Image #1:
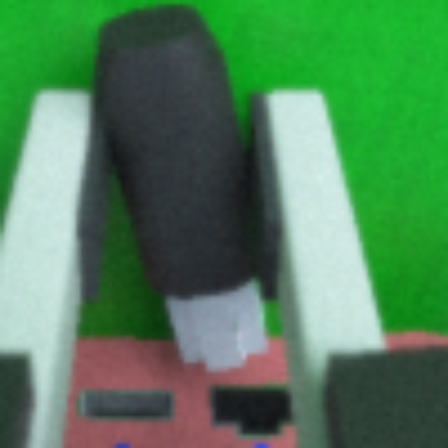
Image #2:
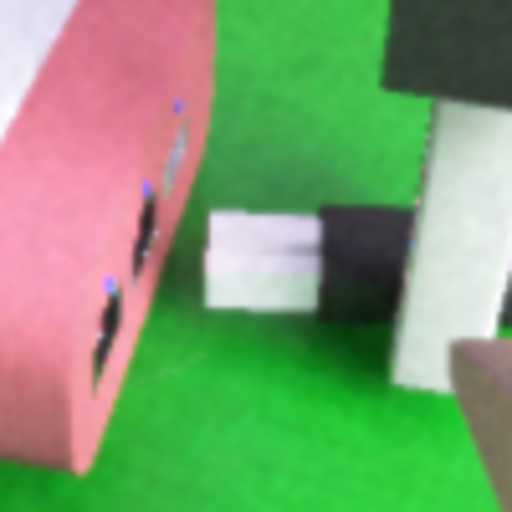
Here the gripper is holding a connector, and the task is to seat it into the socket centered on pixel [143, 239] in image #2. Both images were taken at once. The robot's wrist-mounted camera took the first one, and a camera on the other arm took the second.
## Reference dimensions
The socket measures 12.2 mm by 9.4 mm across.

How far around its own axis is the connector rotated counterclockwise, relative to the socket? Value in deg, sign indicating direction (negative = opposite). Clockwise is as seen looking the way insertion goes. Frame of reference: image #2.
0

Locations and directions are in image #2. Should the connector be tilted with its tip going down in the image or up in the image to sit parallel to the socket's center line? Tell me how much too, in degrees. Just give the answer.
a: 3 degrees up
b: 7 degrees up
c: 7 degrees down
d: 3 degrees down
b

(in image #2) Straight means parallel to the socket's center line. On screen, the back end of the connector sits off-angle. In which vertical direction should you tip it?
Down

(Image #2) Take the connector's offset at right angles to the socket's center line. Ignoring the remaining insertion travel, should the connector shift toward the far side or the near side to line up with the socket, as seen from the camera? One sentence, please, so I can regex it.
It should shift toward the near side.

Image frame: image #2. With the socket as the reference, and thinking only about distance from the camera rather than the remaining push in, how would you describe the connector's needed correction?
Closer to the camera

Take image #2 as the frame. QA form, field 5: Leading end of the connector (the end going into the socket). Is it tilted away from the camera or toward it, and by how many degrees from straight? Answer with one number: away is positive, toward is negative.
-8°

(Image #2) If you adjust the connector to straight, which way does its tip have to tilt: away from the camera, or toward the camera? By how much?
Away from the camera, 8 degrees

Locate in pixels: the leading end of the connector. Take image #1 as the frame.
[225, 342]

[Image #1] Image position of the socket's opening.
[257, 405]

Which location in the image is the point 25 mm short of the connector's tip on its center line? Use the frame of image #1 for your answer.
[191, 207]

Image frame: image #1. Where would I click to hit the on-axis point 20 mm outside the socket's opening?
[264, 303]

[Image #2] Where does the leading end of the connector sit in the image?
[206, 259]

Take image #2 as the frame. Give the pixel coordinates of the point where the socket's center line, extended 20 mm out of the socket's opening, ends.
[296, 265]

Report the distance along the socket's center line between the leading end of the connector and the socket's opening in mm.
7 mm

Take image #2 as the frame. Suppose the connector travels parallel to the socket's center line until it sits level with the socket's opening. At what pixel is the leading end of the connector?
[151, 250]

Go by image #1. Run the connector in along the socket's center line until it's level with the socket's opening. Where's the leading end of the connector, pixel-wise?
[223, 378]
